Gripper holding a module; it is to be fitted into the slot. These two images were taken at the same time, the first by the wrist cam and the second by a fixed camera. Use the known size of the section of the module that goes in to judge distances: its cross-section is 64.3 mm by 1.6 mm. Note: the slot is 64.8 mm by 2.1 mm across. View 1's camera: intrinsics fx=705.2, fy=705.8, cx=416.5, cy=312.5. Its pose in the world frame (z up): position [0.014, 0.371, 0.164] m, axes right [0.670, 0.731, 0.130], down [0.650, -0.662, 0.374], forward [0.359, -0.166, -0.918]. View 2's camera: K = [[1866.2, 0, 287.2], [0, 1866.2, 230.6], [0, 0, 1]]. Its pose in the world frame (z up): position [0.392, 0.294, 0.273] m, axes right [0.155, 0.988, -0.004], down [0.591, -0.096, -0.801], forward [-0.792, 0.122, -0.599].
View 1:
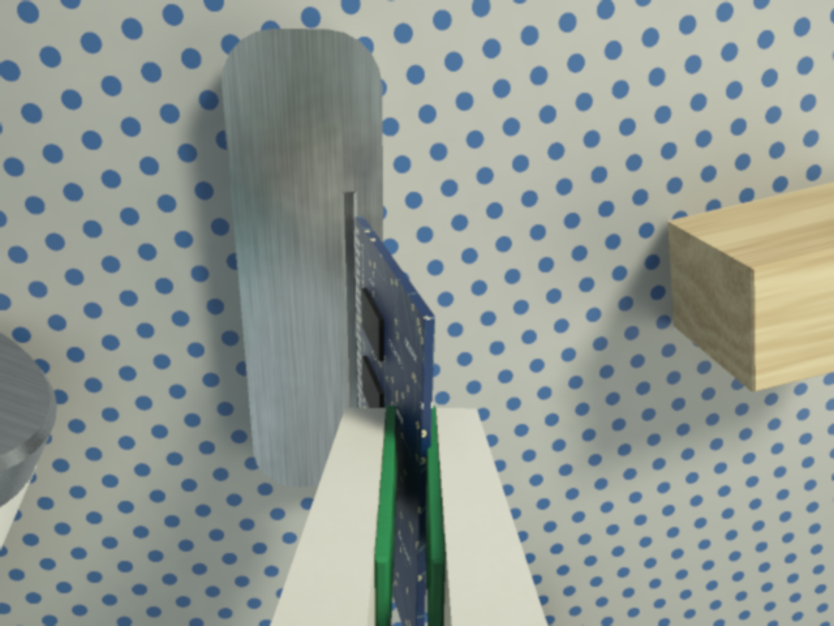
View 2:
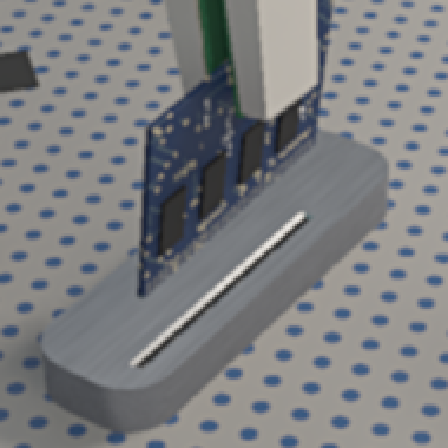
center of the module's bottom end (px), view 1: (361, 365)
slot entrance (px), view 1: (352, 332)
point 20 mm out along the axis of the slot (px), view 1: (356, 371)
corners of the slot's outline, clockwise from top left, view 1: (343, 197), (353, 197), (359, 448), (350, 449)
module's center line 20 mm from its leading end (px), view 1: (383, 417)
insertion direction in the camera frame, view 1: [-0.13, -0.37, 0.92]
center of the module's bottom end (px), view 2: (230, 217)
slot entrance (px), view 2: (226, 286)
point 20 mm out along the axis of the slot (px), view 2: (224, 214)
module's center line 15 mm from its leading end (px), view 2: (235, 165)
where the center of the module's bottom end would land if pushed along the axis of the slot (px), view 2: (232, 286)
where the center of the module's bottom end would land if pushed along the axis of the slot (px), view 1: (356, 329)

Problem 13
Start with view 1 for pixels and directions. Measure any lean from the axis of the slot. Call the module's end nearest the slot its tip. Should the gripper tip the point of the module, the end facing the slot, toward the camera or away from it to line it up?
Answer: Away from it

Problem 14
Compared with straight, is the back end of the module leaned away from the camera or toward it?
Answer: Away from the camera

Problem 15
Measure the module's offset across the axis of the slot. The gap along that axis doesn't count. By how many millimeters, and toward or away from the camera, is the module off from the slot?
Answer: 1 mm toward the camera.

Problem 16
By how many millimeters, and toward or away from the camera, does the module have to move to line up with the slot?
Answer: 1 mm away from the camera.

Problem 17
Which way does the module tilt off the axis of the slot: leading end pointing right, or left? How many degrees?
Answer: 8° left

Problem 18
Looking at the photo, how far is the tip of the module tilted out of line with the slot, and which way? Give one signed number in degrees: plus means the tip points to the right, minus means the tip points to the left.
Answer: -8°
